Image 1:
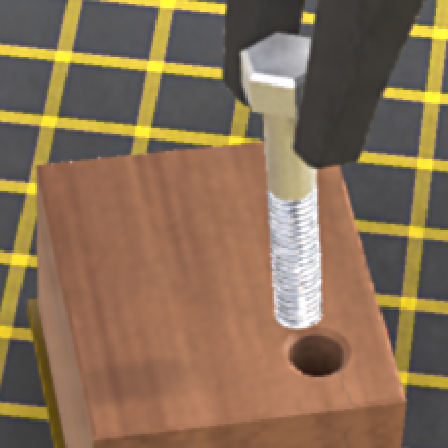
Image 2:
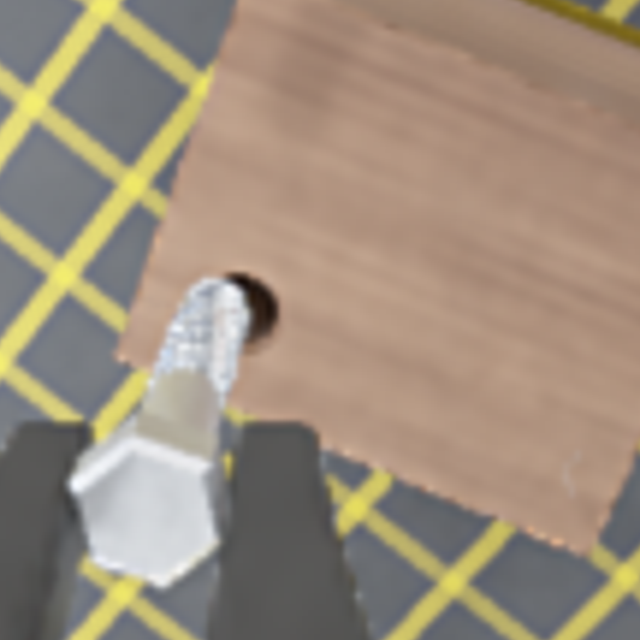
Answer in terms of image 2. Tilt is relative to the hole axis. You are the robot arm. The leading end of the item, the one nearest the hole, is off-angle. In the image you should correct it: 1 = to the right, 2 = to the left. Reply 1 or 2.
1

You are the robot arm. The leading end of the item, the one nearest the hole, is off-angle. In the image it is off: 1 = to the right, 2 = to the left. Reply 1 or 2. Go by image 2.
2

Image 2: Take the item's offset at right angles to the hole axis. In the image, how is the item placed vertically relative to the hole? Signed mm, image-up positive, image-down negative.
+3.1 mm

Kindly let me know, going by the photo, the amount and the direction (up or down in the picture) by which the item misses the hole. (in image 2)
Up, 3.1 mm
